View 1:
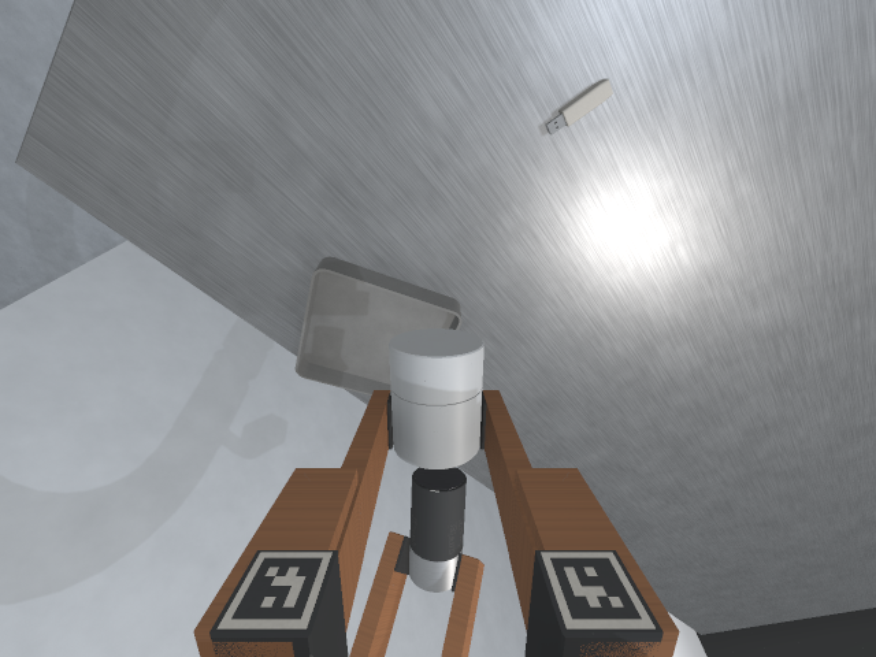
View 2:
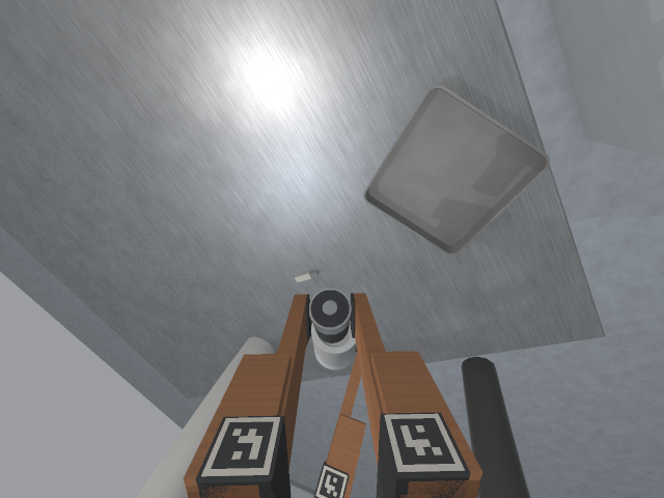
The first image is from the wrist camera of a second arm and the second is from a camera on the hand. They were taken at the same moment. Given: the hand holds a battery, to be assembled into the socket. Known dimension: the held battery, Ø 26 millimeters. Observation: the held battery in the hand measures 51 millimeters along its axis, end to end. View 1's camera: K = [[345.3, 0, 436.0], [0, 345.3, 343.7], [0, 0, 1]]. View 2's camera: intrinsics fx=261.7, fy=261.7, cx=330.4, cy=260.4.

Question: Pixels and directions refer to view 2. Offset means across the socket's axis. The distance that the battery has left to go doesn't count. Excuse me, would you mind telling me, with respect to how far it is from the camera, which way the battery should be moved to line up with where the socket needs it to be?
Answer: Farther from the camera
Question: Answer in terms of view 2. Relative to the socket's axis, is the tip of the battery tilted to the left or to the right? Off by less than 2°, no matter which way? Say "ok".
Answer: ok
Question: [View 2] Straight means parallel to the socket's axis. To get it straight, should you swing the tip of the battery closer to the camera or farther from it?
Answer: closer
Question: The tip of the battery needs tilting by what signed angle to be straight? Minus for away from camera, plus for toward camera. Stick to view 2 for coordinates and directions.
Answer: +10°
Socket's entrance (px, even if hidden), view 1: (436, 442)
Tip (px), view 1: (439, 476)
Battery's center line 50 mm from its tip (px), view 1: (435, 571)
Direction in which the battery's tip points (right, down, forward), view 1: [0.04, -0.99, -0.13]
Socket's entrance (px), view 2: (335, 328)
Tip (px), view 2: (332, 326)
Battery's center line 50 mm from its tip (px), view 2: (330, 307)
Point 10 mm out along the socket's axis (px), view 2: (335, 323)
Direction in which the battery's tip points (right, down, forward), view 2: [0.03, 0.44, 0.90]
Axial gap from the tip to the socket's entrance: 15.3 mm
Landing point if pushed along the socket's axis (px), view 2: (332, 333)
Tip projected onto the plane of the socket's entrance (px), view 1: (439, 448)
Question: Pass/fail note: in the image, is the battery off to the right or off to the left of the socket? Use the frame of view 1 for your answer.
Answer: Off to the right
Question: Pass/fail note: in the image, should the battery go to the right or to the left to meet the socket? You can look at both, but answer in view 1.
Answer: To the left
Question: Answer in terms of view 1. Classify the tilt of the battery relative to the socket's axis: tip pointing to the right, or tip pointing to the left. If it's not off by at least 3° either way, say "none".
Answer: none
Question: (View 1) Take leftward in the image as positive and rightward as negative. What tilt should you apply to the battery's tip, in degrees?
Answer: 2°
